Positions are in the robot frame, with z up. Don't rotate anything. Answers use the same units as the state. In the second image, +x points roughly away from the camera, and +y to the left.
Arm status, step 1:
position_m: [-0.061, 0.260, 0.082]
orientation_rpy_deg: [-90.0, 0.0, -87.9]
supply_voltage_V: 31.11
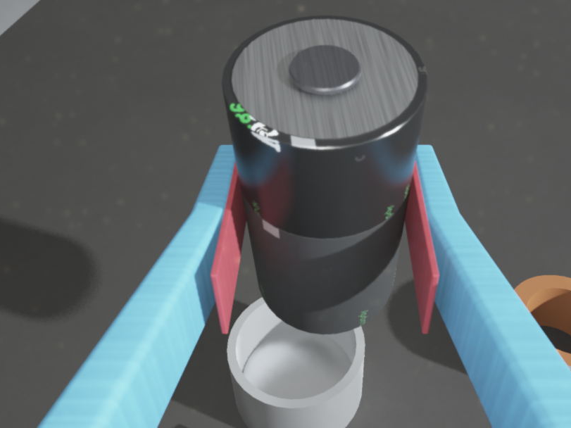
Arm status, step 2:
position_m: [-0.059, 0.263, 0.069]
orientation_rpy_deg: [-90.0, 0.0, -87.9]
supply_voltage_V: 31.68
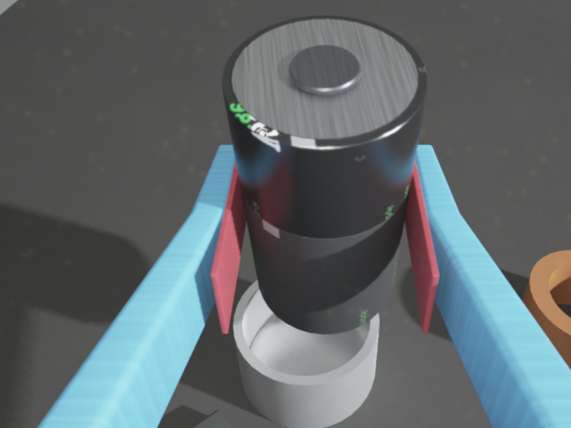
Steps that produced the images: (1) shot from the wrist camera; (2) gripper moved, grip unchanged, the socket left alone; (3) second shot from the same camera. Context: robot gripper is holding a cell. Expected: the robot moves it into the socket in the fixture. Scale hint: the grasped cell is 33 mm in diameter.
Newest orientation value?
[-90.0, 0.0, -87.9]
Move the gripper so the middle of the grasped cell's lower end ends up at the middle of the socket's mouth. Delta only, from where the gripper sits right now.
[0.000, 0.005, -0.018]
